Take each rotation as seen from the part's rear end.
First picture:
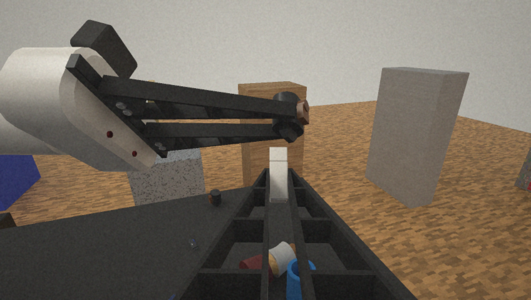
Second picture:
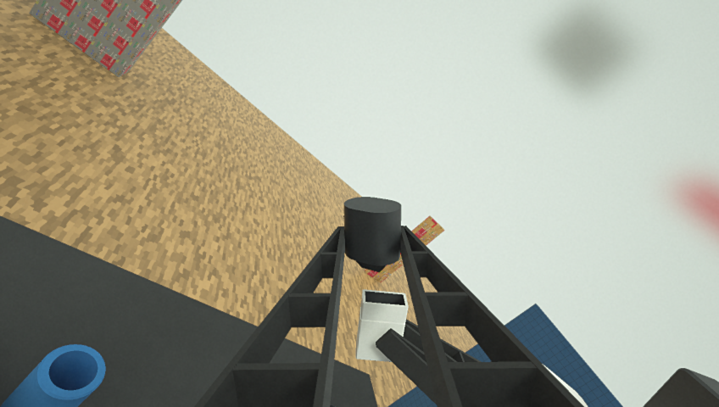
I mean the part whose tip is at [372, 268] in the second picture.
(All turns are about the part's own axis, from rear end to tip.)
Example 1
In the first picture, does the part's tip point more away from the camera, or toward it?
toward
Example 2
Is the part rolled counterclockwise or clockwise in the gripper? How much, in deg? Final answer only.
clockwise, 29 degrees
